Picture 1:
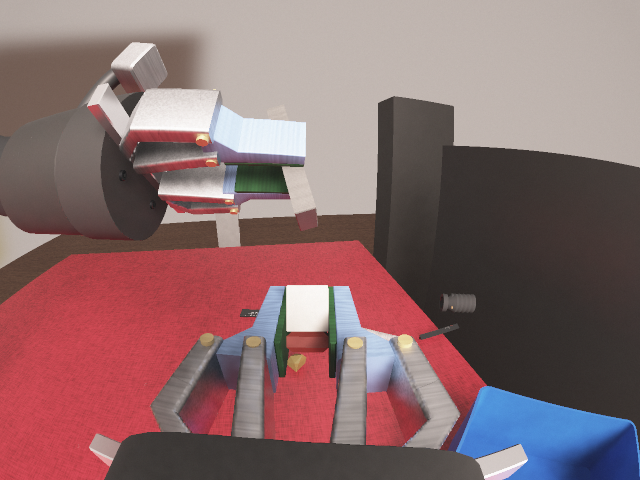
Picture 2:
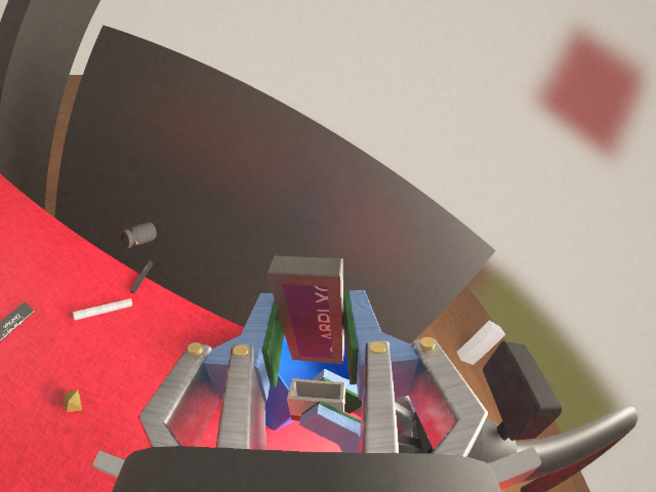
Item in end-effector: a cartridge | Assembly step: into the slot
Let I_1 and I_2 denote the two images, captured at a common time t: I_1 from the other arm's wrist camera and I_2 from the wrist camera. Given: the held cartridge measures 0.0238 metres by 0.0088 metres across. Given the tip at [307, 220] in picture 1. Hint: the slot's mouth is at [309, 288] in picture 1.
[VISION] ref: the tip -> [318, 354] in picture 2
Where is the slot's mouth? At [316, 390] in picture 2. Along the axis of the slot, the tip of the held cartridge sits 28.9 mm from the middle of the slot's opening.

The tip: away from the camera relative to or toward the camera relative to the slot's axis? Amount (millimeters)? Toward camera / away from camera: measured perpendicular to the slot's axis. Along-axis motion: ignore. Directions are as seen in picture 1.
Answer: toward, 2.5 mm
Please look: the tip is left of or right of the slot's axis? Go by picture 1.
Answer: left
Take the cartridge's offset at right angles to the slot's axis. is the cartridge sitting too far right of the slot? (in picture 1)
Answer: no
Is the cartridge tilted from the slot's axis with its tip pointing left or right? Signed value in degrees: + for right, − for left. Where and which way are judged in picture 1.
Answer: 16
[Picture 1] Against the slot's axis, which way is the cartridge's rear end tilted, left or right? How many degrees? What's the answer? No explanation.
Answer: left, 16 deg
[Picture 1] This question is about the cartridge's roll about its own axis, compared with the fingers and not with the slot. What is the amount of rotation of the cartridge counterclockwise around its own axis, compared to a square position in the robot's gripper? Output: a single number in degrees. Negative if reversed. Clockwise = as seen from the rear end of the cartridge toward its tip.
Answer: -8
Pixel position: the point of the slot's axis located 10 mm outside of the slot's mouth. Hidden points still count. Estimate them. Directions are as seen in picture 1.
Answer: [309, 265]
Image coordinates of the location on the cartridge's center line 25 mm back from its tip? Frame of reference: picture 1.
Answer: [293, 172]
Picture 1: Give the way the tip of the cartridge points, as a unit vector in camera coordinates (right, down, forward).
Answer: [0.28, 0.92, -0.26]
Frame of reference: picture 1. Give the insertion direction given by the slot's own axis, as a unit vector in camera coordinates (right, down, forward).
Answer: [0.01, 0.96, -0.27]
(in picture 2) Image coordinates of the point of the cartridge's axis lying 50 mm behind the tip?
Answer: [307, 281]
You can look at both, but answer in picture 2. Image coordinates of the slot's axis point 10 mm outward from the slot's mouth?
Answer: [315, 378]
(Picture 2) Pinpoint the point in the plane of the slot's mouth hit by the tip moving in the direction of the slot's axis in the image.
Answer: [321, 391]
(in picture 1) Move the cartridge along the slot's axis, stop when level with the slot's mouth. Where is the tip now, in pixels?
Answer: [307, 288]
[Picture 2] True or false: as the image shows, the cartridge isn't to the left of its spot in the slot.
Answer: True
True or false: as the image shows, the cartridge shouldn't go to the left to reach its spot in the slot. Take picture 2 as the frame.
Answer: False
